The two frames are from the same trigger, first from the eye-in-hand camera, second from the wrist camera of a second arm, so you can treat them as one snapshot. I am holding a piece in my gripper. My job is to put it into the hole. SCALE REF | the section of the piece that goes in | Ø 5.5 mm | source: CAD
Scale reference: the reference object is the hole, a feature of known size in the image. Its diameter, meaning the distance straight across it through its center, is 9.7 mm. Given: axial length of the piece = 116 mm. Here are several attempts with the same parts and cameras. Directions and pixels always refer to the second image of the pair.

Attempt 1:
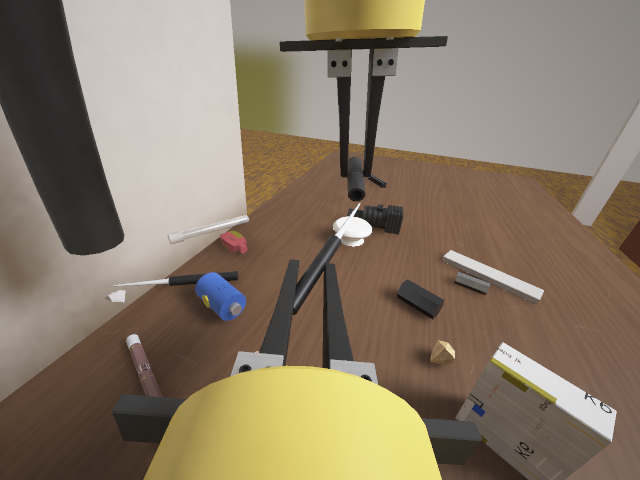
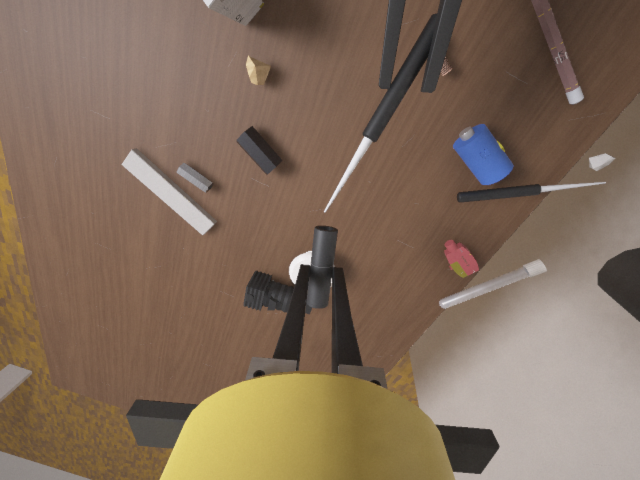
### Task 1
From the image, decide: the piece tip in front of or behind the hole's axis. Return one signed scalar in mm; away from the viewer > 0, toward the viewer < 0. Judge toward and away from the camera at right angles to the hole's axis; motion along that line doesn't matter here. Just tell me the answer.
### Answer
+1.7
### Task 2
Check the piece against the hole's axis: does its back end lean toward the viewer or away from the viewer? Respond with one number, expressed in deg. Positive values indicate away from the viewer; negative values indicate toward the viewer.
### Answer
-2
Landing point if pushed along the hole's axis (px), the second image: [322, 227]
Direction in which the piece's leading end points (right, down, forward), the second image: [-0.50, 0.82, 0.29]

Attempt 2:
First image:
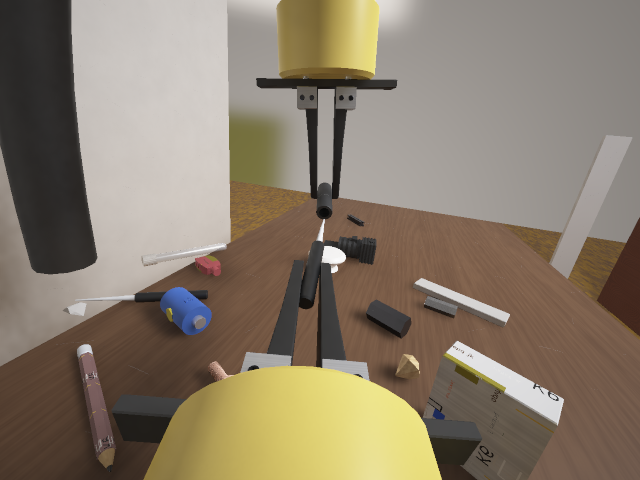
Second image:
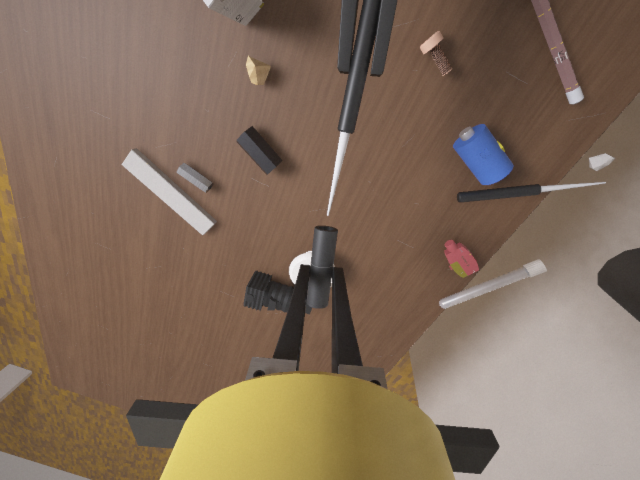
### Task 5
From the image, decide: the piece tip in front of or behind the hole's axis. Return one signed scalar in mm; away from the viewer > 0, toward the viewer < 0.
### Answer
+2.5
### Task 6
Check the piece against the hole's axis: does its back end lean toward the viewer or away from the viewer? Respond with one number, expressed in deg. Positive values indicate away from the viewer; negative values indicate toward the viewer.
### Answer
-7
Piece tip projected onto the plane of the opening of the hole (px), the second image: [326, 227]
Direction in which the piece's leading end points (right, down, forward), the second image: [-0.19, 0.90, 0.39]

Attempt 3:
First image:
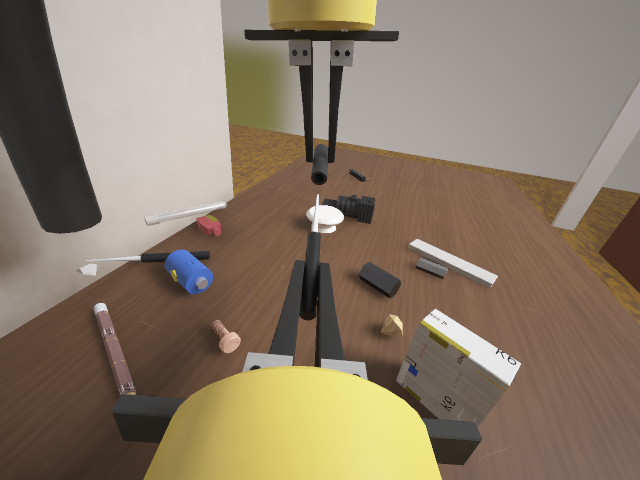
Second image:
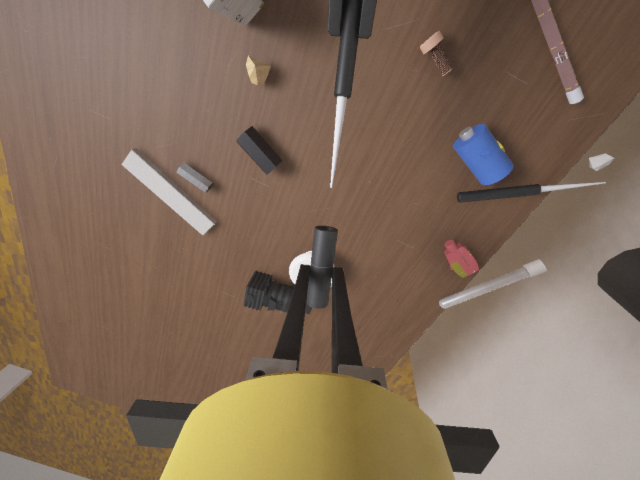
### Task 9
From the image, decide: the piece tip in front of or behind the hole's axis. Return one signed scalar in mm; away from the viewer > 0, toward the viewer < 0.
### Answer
0.0
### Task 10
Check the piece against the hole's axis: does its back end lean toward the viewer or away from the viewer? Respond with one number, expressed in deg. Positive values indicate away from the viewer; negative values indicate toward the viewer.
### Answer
0
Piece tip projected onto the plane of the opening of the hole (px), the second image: [326, 228]
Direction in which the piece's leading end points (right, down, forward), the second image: [-0.11, 0.95, 0.28]
